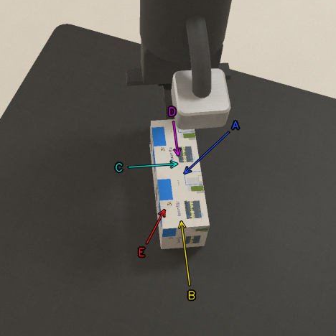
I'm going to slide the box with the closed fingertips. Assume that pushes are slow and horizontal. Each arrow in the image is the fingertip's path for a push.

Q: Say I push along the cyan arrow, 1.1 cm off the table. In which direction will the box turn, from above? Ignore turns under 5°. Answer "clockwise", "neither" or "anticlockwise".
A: clockwise
